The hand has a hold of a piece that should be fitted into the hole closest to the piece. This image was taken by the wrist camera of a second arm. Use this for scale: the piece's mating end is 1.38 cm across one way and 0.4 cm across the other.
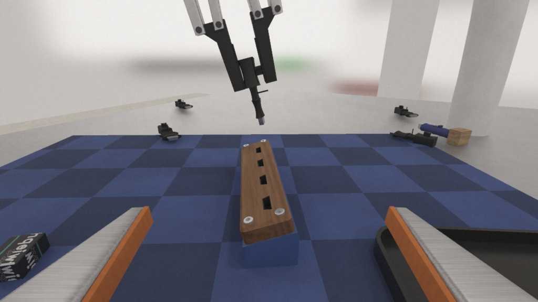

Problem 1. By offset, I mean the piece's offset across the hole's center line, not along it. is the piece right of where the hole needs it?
yes
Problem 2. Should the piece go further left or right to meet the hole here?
left
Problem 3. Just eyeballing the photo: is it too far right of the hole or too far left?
It's too far right.
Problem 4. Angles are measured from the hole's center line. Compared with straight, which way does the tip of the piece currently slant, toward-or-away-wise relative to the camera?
Toward the camera
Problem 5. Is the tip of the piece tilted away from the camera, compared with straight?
No
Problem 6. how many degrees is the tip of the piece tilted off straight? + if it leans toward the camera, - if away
+7°
